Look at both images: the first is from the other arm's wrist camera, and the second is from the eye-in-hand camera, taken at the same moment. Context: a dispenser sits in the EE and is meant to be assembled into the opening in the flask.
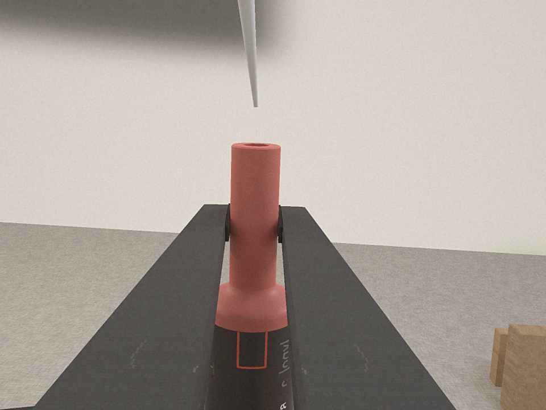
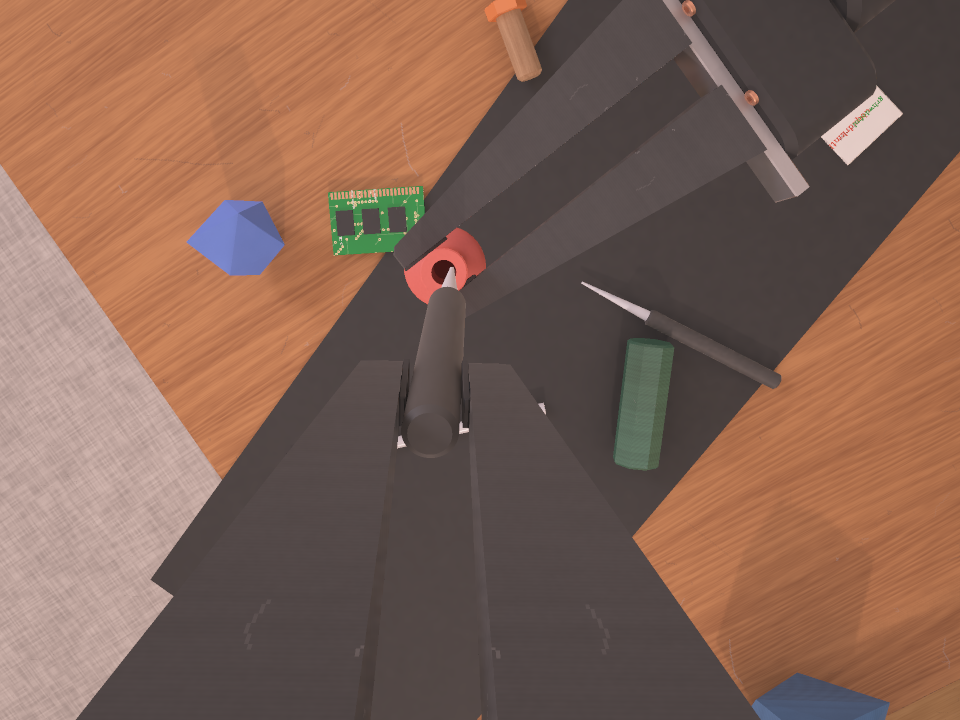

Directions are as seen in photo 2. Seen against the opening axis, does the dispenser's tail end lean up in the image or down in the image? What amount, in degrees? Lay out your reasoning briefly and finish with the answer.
Tip at (452, 268)
50 mm back along its center line: (445, 316)
If it were straight, that would be at (452, 276)
The difference has a component of 39.8 px down in the image
At about 4.56 px/mm, that's 39.8 / 4.56 = 8.7 mm
Its tail end leans asin(8.7 / 50) = 10° that way, so its tip points up in the image
Answer: down, 10°
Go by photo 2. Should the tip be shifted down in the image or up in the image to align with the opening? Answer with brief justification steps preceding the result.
Tip at (452, 268), opening at (443, 272)
Gap along the axis ≈ 10.4 mm
Pushed straight in, it lands at (451, 267)
Its miss has a component of 4.9 px up in the image
Scale that way ≈ 3.51 px/mm
Offset = 4.9 / 3.51 = 1.4 mm
Answer: down
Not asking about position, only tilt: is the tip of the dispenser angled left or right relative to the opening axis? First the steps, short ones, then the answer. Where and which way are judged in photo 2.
Tip at (452, 268)
50 mm back along its center line: (445, 316)
If it were straight, that would be at (452, 276)
The difference has a component of 6.6 px left
At about 4.56 px/mm, that's 6.6 / 4.56 = 1.4 mm
Its tail end leans asin(1.4 / 50) = 2° that way, so its tip points right
Answer: right
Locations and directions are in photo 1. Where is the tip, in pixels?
(255, 107)
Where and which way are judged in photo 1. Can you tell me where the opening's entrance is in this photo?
(256, 145)
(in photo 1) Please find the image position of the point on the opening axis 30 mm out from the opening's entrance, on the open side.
(259, 30)
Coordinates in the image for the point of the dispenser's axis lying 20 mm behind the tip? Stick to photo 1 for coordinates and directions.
(248, 30)
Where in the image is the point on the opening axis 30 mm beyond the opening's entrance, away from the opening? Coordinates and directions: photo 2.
(442, 276)
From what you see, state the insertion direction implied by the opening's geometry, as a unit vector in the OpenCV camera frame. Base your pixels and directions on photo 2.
[-0.02, -0.14, 0.99]
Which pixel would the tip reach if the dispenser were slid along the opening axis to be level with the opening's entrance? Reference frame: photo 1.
(254, 146)
